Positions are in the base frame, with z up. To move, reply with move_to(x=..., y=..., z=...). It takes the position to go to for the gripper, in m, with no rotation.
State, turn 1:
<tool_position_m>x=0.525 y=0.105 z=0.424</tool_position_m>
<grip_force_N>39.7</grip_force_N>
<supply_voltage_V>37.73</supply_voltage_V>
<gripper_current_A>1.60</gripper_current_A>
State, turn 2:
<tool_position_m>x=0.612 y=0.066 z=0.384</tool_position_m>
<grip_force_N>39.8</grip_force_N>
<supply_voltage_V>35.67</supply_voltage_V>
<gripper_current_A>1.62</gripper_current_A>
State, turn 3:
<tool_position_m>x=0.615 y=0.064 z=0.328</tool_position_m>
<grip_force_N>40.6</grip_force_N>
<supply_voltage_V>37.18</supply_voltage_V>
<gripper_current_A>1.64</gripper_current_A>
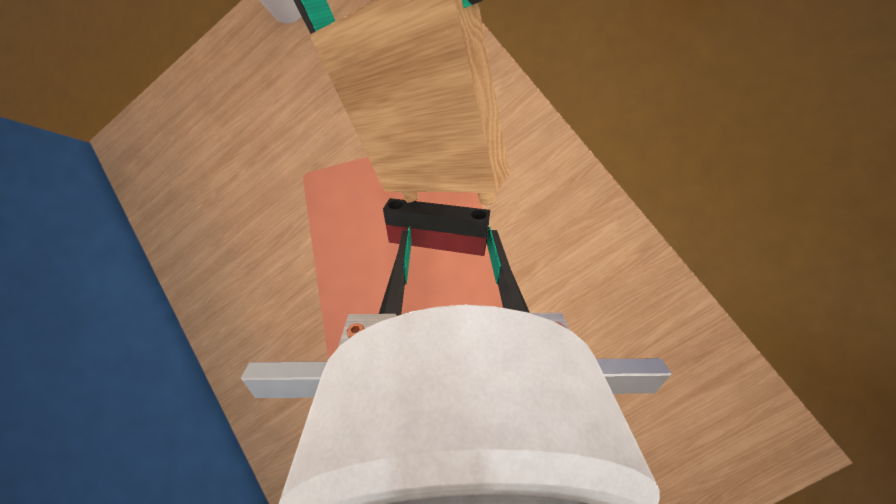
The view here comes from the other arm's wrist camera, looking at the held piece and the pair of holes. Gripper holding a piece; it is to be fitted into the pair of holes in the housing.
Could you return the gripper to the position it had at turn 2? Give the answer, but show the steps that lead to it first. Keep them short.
Now at x=0.615 y=0.064 z=0.328
Move by x=-0.003 y=0.002 z=0.056
x: 0.615 - 0.003 = 0.612
y: 0.064 + 0.002 = 0.066
z: 0.328 + 0.056 = 0.384
Answer: move_to(x=0.612, y=0.066, z=0.384)
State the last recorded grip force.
40.6 N
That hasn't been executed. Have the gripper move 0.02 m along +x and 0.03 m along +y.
move_to(x=0.635, y=0.094, z=0.328)
